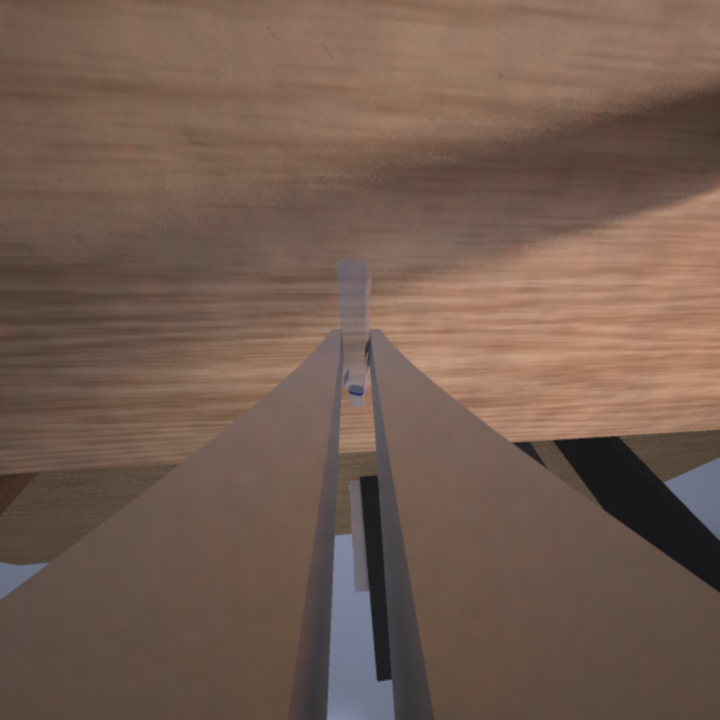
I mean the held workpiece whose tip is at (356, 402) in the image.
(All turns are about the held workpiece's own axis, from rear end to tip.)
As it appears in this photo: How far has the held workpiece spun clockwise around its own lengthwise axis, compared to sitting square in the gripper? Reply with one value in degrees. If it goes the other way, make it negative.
18
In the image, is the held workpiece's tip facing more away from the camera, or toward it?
away
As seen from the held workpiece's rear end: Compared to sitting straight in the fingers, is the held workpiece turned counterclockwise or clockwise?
clockwise
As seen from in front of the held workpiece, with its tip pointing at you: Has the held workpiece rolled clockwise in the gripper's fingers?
no
